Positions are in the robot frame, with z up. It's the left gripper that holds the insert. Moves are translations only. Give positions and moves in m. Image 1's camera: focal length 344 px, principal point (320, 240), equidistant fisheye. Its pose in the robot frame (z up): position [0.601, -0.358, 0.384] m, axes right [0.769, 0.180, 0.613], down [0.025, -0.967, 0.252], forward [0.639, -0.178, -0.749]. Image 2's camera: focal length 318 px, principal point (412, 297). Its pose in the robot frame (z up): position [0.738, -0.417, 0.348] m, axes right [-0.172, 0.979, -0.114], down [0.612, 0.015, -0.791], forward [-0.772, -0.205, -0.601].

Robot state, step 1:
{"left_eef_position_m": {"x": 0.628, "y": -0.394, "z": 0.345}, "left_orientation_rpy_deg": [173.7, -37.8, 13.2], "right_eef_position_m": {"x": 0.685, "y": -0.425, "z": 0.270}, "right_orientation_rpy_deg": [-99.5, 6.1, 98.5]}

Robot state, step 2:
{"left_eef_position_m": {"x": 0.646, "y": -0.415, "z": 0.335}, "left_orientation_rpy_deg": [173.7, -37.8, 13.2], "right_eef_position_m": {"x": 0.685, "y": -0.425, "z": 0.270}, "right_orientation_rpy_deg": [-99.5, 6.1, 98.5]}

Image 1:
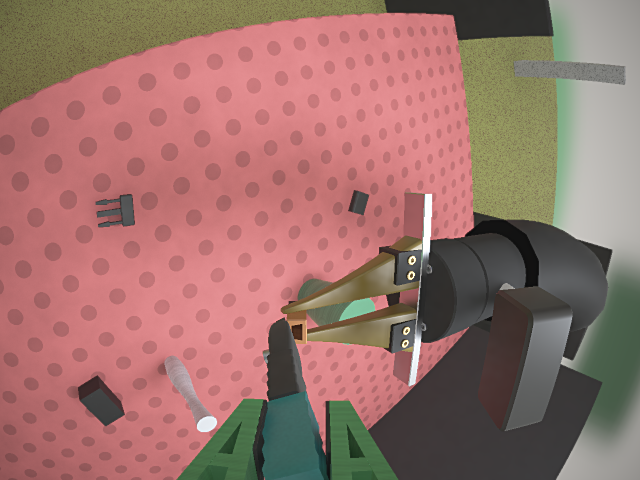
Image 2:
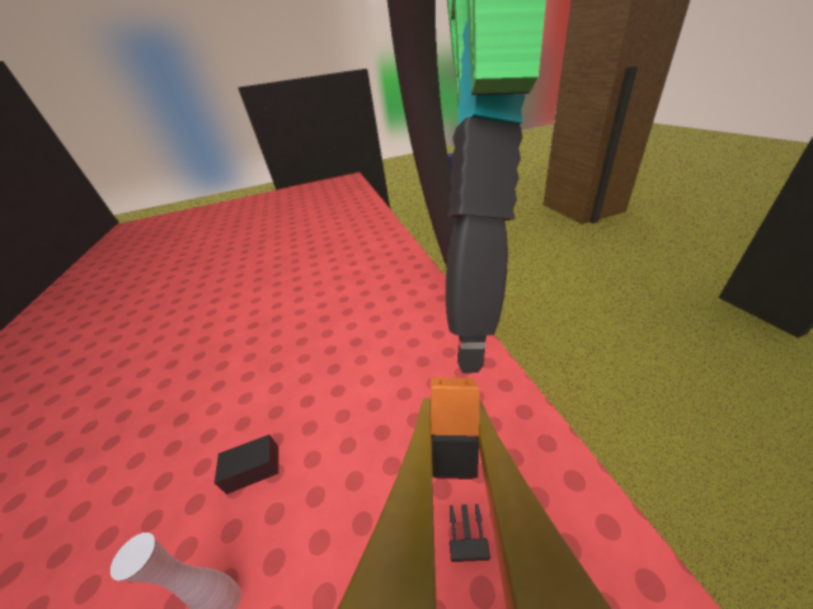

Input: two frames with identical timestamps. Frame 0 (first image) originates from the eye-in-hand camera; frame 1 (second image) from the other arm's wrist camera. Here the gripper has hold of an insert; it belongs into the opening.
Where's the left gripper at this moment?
{"x": 0.646, "y": -0.415, "z": 0.335}
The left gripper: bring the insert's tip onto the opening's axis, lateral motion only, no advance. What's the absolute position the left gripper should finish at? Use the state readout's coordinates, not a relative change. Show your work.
Now at {"x": 0.646, "y": -0.415, "z": 0.335}
Move by {"x": 0.005, "y": -0.003, "z": 0.004}
x: 0.646 + 0.005 = 0.651
y: -0.415 - 0.003 = -0.418
z: 0.335 + 0.004 = 0.339
=> {"x": 0.651, "y": -0.418, "z": 0.339}
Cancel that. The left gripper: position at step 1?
{"x": 0.628, "y": -0.394, "z": 0.345}
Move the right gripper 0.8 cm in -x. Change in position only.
{"x": -0.008, "y": 0.000, "z": 0.000}
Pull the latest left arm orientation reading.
[173.7, -37.8, 13.2]
